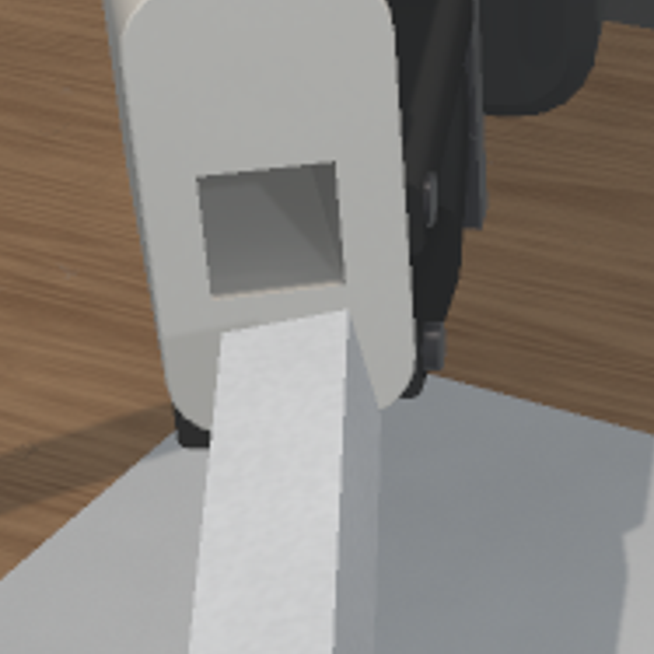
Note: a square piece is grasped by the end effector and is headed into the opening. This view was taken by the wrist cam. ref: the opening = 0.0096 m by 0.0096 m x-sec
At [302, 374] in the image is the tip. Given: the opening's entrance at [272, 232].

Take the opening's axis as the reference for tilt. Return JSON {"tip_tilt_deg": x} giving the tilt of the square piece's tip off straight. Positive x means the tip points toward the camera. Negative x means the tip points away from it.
{"tip_tilt_deg": 2}

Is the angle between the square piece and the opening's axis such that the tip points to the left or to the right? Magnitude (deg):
10 degrees right

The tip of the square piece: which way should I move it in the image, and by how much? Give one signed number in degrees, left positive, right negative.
10°

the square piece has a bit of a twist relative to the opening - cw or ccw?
ccw

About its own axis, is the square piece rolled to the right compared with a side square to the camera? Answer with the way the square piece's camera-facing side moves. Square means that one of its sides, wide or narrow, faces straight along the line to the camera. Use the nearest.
no

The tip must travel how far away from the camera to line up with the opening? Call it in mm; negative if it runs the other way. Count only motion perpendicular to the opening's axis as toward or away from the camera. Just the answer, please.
-1

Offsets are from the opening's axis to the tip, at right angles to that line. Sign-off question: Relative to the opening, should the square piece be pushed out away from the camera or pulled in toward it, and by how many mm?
In toward the camera, 1 mm
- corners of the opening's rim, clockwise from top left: [196, 176], [335, 161], [345, 285], [211, 300]
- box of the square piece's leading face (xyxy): [221, 309, 380, 437]
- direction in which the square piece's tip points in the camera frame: [-0.05, -0.71, 0.70]
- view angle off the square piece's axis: 35 degrees
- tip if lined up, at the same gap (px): [304, 356]
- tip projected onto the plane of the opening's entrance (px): [270, 249]
